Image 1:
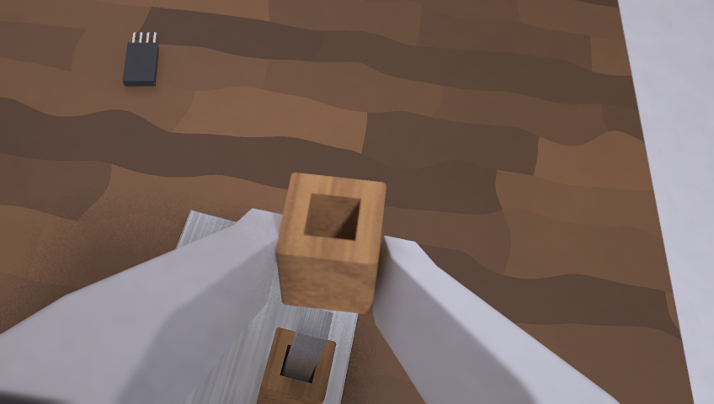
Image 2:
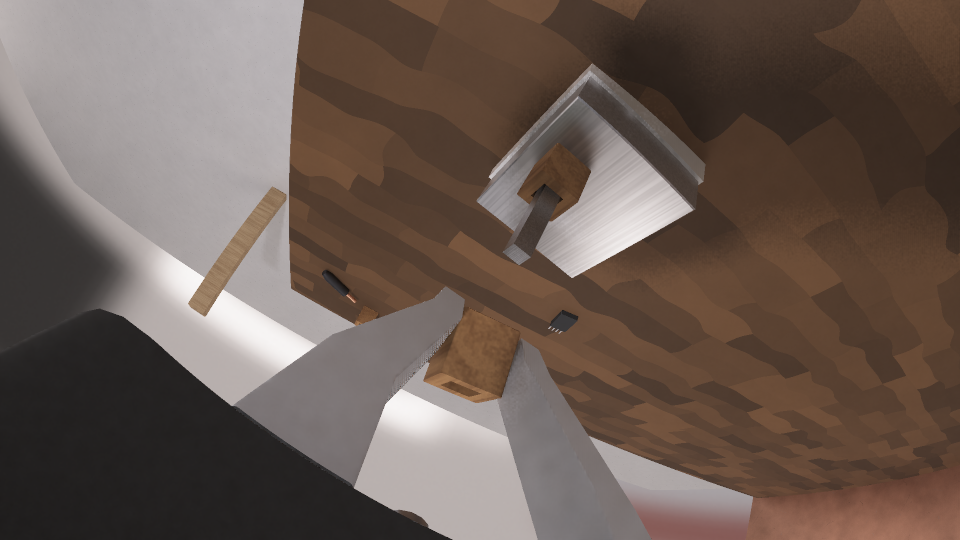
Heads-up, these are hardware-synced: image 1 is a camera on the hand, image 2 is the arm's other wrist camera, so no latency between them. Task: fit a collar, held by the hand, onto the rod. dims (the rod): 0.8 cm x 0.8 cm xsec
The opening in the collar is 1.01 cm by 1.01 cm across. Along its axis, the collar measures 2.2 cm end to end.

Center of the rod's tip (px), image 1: [315, 322]
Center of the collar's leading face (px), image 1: [332, 270]
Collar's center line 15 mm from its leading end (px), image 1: [332, 234]
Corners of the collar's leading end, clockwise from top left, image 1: [296, 229], [379, 239], [371, 315], [281, 305]
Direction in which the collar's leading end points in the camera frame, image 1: [-0.04, 0.57, 0.82]
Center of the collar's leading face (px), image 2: [481, 326]
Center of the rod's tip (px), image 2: [516, 254]
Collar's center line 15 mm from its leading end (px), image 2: [467, 369]
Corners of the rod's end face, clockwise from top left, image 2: [502, 252], [513, 243], [530, 257], [519, 265]
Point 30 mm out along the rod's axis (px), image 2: [481, 319]
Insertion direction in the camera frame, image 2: [0.43, -0.72, 0.54]
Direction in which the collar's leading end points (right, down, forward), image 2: [0.30, -0.82, 0.49]
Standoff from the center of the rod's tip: 32 mm
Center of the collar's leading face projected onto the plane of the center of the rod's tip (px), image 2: [519, 255]
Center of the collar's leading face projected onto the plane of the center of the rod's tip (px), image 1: [311, 324]
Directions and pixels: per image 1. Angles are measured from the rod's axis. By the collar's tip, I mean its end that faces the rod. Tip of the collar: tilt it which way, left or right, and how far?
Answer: 10° to the left
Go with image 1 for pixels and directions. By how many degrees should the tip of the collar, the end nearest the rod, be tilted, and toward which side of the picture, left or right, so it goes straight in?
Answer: 10° to the left
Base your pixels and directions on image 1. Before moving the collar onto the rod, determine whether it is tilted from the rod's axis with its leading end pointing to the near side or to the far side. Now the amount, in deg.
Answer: 0°
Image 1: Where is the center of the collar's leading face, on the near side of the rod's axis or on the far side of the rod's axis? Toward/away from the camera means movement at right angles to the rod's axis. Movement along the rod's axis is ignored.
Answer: Near side
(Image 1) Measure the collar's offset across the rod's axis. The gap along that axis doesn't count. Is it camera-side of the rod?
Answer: Yes.
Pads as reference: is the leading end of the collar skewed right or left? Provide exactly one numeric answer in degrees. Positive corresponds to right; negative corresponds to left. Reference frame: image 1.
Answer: 10
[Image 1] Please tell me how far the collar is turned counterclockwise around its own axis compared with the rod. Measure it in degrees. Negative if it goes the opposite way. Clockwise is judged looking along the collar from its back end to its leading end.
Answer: 4
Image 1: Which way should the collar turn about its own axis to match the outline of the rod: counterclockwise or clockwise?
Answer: Clockwise
